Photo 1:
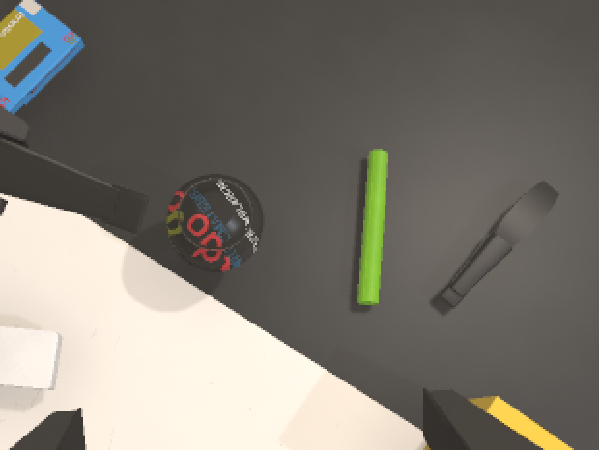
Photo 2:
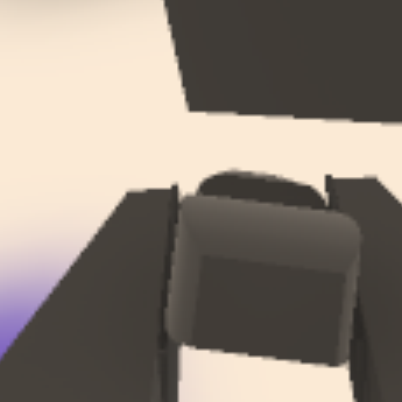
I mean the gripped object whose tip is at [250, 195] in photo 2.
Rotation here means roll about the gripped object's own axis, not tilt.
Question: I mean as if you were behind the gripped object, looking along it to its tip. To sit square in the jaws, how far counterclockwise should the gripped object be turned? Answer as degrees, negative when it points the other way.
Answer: 11

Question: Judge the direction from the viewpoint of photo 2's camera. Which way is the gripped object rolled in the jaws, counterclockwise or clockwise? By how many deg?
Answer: clockwise, 11 deg

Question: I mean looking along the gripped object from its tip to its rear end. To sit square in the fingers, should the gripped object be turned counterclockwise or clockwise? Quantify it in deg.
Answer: clockwise, 11 deg

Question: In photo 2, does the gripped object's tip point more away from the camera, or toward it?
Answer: away

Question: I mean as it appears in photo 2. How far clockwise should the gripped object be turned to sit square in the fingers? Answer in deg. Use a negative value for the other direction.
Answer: -11
